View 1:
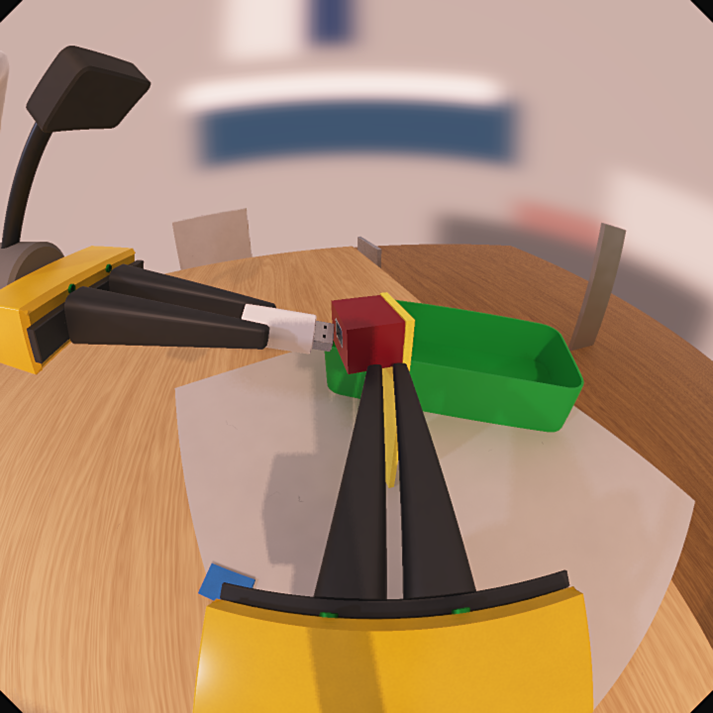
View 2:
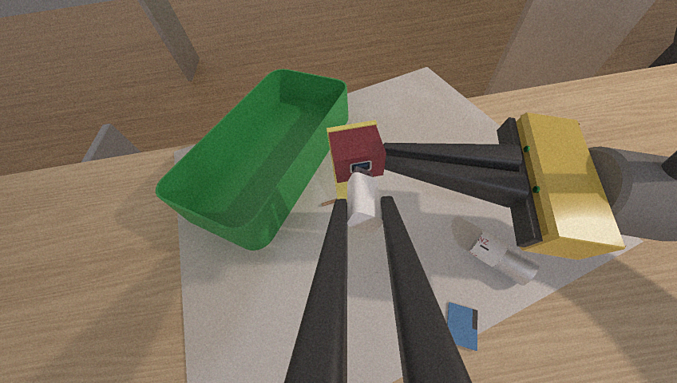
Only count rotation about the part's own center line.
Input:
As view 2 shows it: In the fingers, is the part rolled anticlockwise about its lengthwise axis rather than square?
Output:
no
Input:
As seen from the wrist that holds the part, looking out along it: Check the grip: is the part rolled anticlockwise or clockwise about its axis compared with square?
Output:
clockwise
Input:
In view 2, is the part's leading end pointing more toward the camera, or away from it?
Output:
away
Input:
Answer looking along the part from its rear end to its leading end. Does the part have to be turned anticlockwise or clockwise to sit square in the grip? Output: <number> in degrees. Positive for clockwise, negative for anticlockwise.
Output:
-28
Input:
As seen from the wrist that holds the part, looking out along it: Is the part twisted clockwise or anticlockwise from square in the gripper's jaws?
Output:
clockwise
